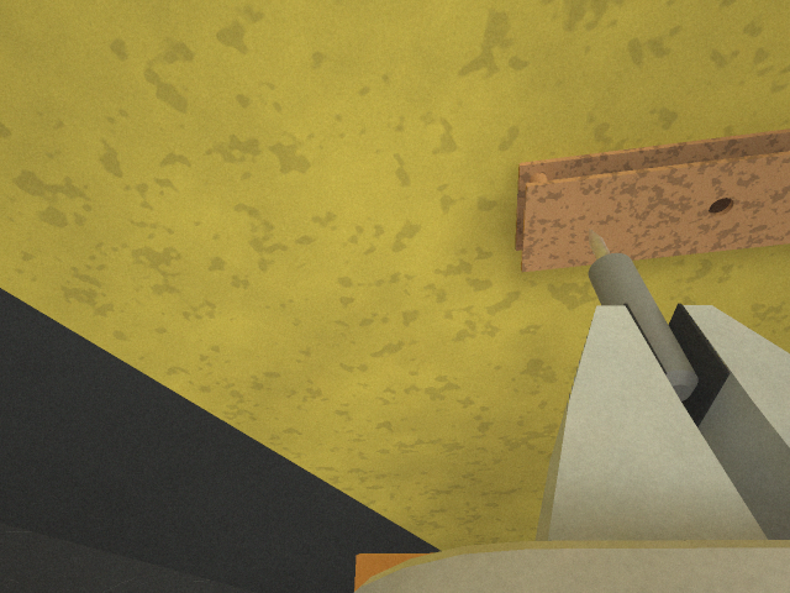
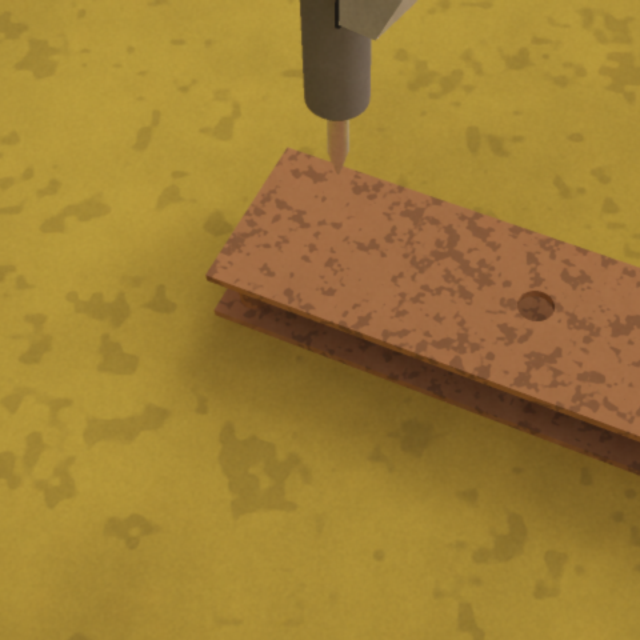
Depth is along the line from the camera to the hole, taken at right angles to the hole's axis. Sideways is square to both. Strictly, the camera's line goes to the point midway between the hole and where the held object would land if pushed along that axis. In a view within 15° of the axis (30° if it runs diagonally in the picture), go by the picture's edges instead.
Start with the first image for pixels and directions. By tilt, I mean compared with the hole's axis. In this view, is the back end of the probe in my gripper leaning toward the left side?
No

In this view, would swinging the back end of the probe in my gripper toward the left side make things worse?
No

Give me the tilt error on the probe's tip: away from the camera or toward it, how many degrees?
Away from the camera, 1.7°

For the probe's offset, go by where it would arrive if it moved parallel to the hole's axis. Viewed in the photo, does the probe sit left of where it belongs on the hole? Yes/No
Yes

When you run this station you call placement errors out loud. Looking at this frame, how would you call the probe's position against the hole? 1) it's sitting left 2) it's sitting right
1
